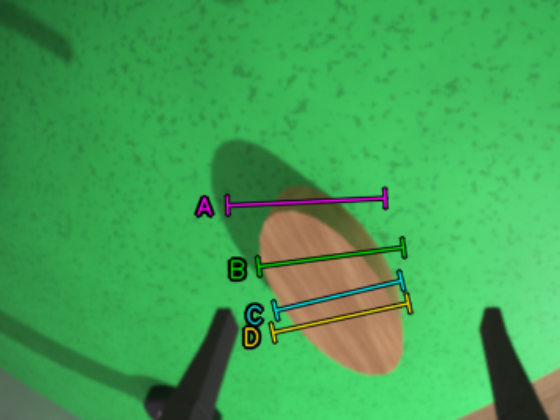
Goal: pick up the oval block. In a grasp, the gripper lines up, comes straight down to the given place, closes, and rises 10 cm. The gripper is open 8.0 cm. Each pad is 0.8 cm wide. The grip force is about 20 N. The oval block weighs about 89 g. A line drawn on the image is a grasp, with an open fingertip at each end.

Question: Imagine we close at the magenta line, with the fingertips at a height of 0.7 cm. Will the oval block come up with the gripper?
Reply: No
